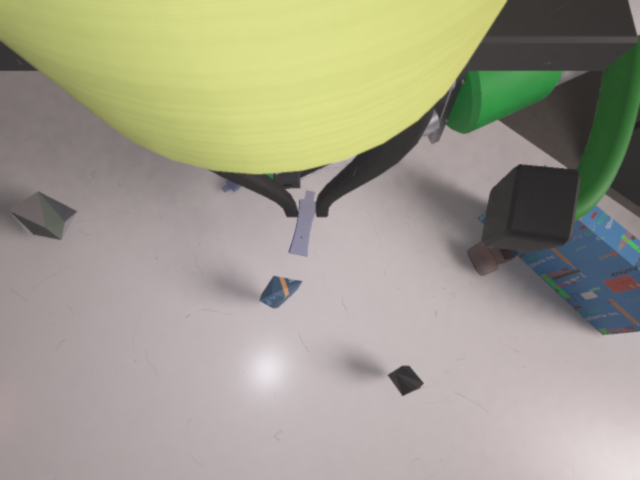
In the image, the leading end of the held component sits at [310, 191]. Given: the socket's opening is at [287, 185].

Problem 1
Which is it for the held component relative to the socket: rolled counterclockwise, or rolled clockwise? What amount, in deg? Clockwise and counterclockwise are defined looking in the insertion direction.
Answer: Hard to tell from this view: probably between 13° clockwise and 36° counterclockwise. A closer look or another angle would help.
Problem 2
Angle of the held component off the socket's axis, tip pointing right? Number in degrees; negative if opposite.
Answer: 11
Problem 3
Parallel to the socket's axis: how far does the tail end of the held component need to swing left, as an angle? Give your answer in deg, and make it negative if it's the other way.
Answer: -11
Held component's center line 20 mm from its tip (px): [304, 223]
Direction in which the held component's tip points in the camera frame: [0.18, -0.97, 0.18]
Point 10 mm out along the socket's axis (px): [286, 201]
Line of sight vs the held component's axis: 70°
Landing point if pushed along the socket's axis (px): [310, 186]
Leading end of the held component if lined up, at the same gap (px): [286, 190]
